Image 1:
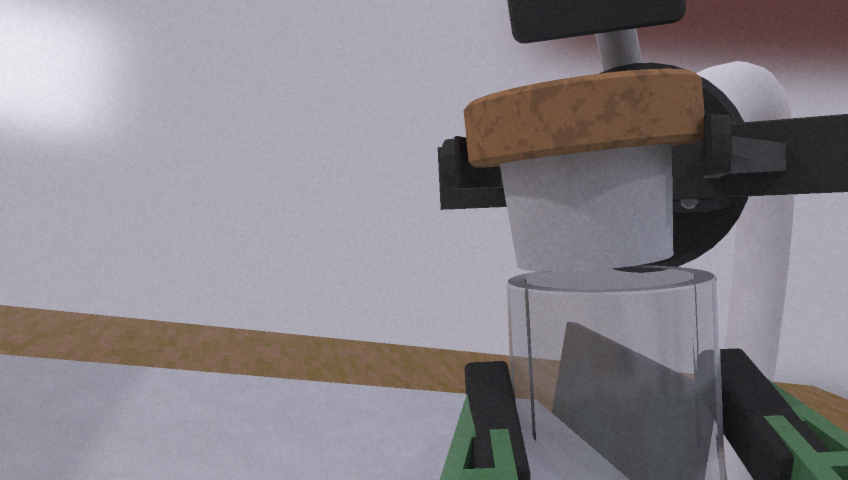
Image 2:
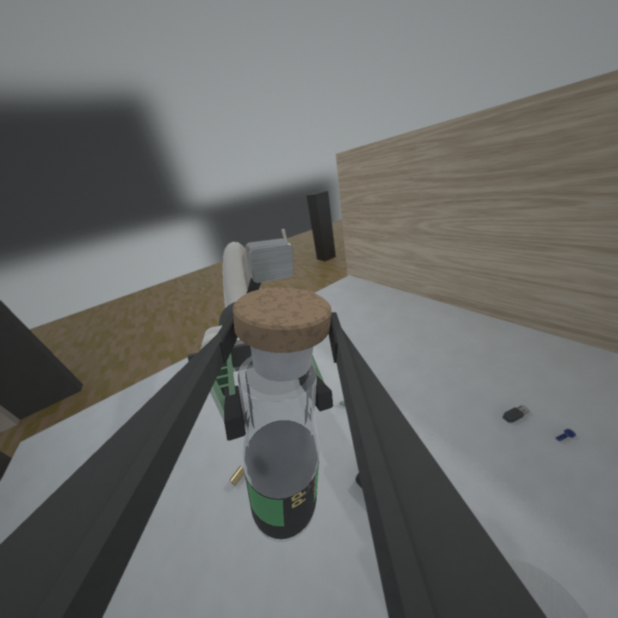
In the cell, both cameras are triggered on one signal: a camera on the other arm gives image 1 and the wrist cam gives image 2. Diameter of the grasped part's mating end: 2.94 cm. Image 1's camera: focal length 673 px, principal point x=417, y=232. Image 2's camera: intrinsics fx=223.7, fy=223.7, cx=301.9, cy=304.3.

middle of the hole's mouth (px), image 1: x=606, y=277
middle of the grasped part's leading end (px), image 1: x=592, y=259
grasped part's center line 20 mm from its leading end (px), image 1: x=582, y=149
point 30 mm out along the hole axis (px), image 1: x=599, y=113
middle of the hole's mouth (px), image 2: x=277, y=370
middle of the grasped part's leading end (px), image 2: x=282, y=361
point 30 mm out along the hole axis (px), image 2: x=275, y=314
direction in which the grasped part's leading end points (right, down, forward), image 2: [-0.05, 0.91, 0.41]
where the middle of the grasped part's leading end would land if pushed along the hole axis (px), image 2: x=282, y=366
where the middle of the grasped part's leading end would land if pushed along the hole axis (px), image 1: x=593, y=278
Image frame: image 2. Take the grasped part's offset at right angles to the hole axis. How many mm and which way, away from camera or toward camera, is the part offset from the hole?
2.0 mm away from the camera.
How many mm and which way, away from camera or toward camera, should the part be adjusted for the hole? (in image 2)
2.0 mm toward the camera.
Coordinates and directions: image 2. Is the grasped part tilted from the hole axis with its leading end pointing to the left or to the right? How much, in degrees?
3° left
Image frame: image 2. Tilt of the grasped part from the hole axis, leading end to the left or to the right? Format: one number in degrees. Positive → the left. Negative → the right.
3
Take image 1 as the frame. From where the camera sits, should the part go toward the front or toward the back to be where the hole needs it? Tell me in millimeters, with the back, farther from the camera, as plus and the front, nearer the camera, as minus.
+2.0 mm
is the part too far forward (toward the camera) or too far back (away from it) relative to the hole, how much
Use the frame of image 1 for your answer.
too far forward, 2.0 mm
